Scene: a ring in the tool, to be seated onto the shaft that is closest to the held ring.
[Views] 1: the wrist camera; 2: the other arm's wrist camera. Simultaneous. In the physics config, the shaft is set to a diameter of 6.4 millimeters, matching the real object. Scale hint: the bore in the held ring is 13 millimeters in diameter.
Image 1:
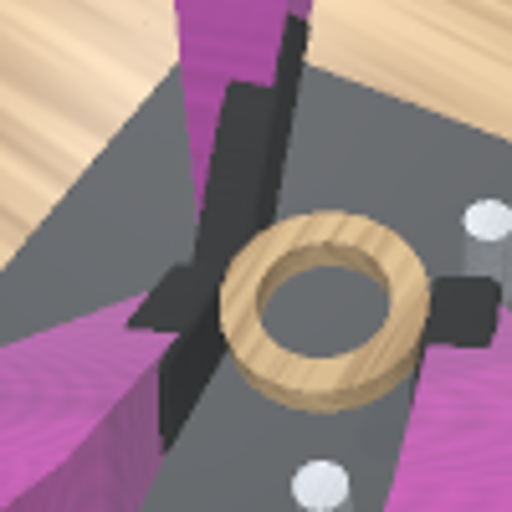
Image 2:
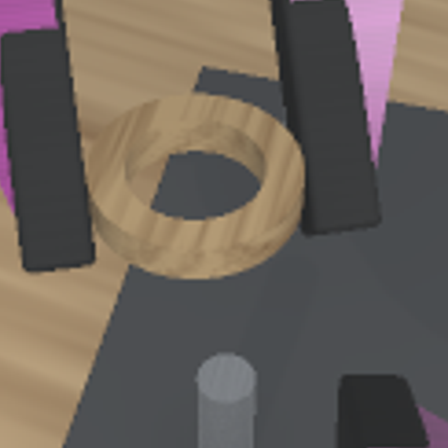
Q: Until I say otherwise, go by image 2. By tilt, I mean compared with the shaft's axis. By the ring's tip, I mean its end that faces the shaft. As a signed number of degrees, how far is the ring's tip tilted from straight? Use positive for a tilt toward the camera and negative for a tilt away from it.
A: +3°

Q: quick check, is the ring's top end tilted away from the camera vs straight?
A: yes

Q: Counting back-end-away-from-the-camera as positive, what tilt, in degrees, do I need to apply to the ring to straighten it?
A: -3 degrees

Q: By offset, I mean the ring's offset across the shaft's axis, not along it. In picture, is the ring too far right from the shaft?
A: No

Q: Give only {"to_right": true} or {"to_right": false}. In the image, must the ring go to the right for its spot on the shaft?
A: {"to_right": true}

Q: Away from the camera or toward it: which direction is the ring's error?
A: Toward the camera.

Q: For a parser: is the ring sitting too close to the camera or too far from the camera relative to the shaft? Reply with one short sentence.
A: It is too close to the camera.

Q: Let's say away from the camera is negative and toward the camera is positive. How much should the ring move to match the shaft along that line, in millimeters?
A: -1.5 mm
